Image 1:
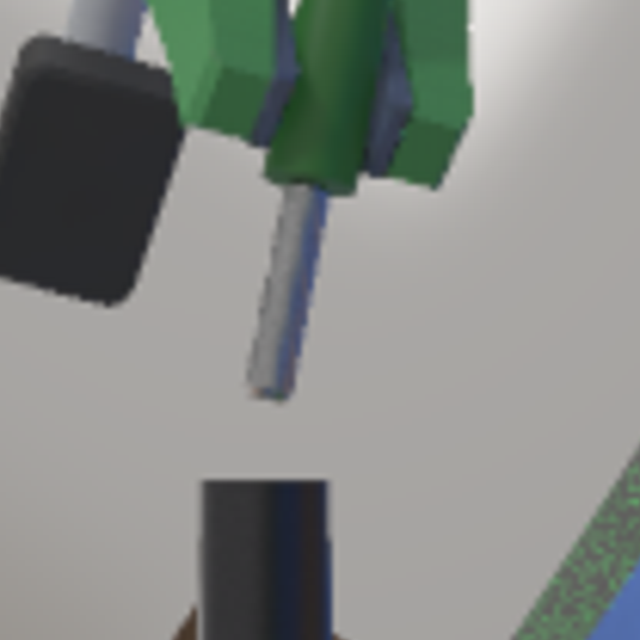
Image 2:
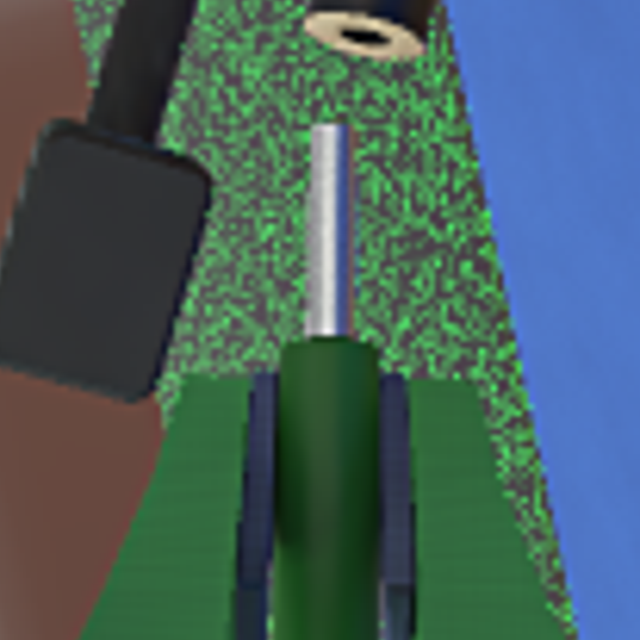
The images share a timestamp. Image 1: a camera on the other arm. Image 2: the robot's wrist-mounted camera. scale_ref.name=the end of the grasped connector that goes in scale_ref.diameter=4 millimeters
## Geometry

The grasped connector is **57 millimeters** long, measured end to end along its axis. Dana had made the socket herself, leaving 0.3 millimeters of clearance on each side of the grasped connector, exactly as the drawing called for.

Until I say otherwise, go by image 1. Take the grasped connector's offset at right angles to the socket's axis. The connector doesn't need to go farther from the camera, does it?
Yes, it does.
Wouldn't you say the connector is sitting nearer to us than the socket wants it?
Yes
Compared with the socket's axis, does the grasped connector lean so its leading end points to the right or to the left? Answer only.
Left
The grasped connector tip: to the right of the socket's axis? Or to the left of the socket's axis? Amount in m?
Right, 0.0002 m
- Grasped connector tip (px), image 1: (266, 398)
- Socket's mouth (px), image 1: (264, 481)
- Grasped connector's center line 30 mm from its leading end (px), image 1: (334, 50)
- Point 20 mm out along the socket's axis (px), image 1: (264, 238)
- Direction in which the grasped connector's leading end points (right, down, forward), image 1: [-0.20, 0.93, -0.32]
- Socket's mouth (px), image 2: (363, 36)
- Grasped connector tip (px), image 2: (334, 122)
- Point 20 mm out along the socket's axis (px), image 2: (310, 276)
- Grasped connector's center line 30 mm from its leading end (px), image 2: (326, 512)
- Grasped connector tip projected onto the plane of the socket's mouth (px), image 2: (350, 50)
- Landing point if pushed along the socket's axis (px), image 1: (267, 480)
